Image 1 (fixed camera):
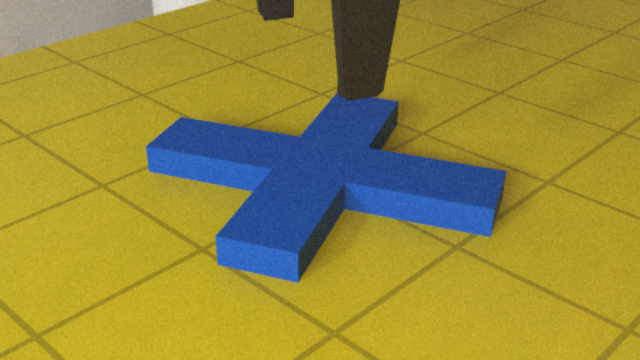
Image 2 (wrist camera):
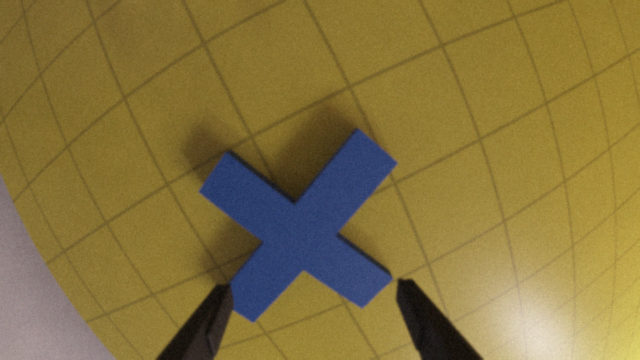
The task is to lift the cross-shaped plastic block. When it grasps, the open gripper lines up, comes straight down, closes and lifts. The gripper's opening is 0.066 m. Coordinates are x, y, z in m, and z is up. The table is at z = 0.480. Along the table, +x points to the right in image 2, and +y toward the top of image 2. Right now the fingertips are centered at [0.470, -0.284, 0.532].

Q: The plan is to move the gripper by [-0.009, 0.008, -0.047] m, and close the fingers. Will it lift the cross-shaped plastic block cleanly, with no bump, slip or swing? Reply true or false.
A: true
